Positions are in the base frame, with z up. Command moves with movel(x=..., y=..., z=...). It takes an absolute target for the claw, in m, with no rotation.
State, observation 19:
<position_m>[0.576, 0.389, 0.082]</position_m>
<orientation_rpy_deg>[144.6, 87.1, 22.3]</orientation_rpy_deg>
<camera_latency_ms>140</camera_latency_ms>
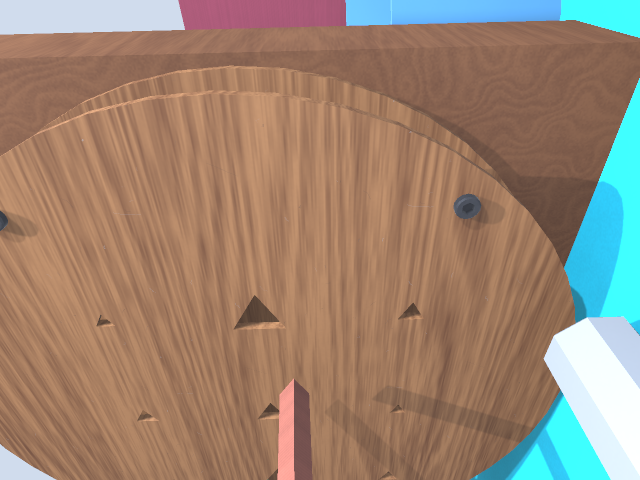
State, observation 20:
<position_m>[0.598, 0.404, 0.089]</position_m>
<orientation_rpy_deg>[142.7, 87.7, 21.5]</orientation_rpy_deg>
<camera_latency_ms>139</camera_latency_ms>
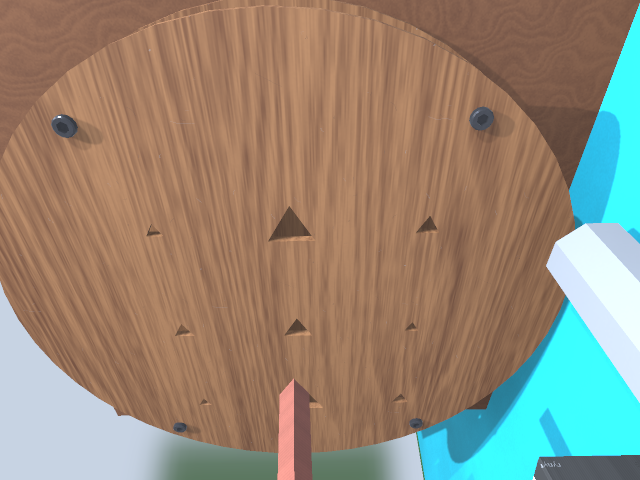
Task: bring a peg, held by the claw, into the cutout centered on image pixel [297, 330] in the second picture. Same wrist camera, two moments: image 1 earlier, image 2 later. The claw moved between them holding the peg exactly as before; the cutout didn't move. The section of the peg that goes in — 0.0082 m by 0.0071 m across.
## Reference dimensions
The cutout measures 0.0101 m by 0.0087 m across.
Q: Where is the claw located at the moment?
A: [0.598, 0.404, 0.089]
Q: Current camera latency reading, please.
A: 139 ms
